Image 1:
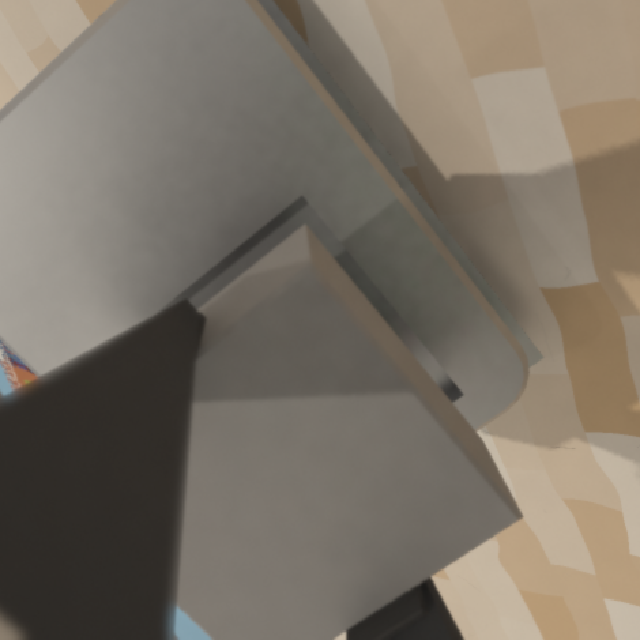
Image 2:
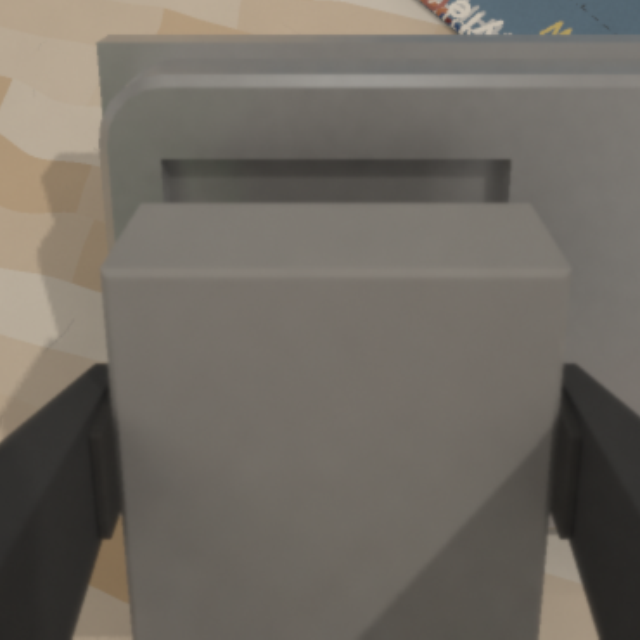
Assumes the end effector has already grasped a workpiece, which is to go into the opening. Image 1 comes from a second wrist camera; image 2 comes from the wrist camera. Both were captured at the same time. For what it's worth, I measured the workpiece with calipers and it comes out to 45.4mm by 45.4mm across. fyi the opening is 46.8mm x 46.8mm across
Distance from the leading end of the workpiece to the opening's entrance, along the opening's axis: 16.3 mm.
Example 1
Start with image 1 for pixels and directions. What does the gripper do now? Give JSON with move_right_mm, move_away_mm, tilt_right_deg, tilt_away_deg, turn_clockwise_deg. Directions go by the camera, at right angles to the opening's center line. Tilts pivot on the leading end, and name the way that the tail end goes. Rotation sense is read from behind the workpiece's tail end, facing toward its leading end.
{"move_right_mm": 0.0, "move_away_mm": -0.1, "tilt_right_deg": 0, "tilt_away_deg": 0, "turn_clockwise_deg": 0}
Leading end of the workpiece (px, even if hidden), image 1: (282, 421)
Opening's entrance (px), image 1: (281, 378)
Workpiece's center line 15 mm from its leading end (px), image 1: (283, 471)
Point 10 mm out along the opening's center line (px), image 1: (282, 403)
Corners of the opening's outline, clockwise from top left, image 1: (96, 361), (302, 195), (464, 394), (264, 533)
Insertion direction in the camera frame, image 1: [0.00, -0.33, 0.94]
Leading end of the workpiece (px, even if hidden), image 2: (335, 373)
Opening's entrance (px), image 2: (336, 318)
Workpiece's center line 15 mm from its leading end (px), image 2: (335, 438)
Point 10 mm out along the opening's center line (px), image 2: (336, 350)
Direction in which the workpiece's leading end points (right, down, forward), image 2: [0.00, -0.33, 0.94]
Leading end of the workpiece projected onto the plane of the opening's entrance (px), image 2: (335, 318)
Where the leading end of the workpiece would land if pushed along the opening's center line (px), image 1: (282, 378)
